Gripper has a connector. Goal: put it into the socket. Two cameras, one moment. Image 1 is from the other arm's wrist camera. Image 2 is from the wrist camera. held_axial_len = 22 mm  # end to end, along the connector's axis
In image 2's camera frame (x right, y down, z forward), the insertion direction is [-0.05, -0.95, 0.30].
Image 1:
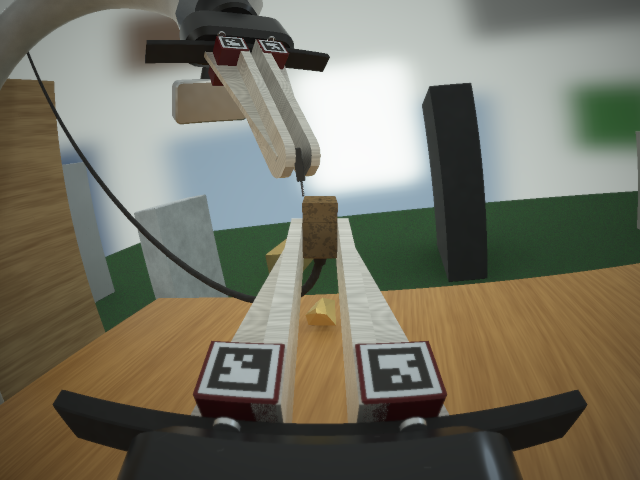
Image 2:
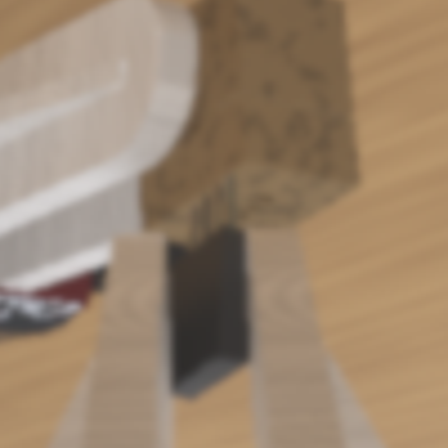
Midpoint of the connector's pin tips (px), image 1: [303, 196]
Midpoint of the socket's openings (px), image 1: [320, 199]
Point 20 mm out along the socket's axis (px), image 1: [320, 154]
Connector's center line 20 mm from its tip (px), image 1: [297, 152]
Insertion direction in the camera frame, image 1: [0.00, 0.97, 0.25]
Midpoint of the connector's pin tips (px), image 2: [212, 191]
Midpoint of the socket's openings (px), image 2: [247, 211]
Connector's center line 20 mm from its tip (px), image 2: [206, 364]
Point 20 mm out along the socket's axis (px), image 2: [257, 385]
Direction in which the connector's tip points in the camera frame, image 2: [0.03, -0.91, 0.42]
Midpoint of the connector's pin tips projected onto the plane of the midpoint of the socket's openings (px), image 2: [211, 184]
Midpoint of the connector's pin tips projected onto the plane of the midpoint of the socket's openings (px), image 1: [303, 198]
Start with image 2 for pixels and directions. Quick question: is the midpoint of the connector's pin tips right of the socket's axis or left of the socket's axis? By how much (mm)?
Left, 4 mm
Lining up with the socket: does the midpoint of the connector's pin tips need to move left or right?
Right
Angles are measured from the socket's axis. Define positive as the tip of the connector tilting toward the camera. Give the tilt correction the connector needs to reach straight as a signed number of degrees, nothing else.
8
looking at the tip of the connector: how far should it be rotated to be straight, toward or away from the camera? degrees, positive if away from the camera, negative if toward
-8°
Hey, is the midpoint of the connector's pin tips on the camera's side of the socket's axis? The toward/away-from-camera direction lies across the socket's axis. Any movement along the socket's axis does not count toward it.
Yes
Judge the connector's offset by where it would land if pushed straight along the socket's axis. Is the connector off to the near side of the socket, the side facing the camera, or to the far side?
near
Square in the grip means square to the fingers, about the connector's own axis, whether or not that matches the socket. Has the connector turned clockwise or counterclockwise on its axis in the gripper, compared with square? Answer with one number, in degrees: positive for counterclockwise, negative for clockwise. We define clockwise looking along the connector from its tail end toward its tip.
-32
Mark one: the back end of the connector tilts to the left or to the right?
left
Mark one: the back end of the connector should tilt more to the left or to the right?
right
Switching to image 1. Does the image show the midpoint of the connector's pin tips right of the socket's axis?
No
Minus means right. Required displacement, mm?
-7 mm
